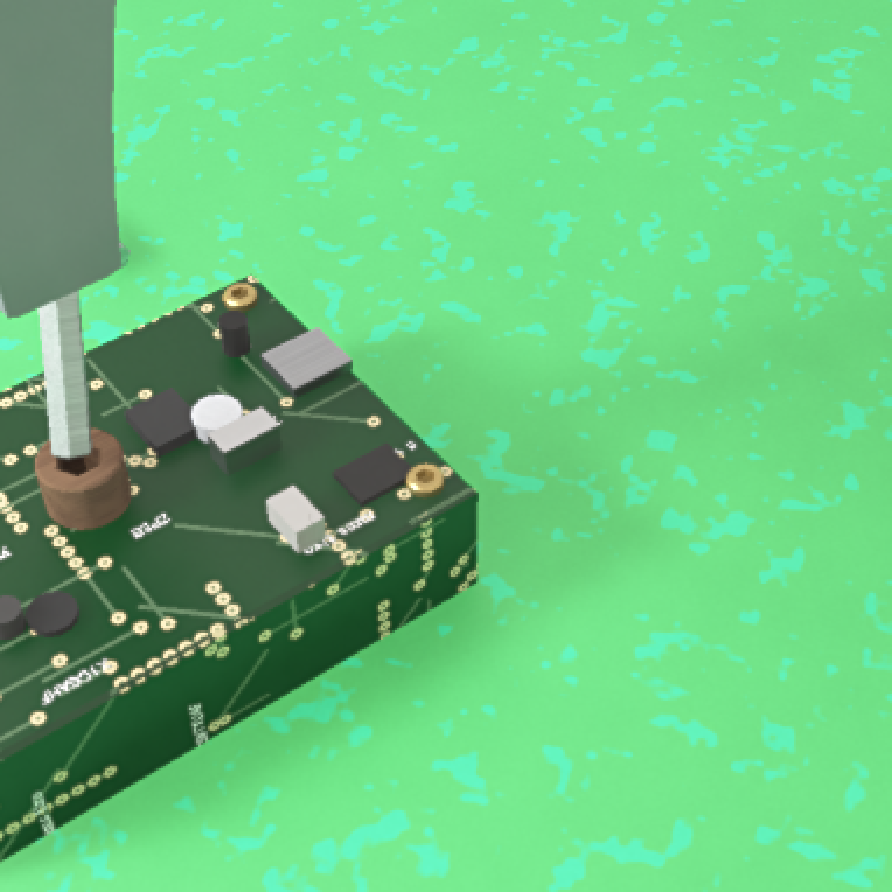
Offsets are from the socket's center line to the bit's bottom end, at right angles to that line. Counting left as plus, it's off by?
0.7 mm
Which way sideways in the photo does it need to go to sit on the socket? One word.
right
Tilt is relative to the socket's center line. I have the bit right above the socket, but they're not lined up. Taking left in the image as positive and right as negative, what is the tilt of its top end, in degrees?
-9°
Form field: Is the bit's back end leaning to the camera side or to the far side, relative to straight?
The back end leans 28° to the far side.
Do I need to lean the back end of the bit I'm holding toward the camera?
Yes.
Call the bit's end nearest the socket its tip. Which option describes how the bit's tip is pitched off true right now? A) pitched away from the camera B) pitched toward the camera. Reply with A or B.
B
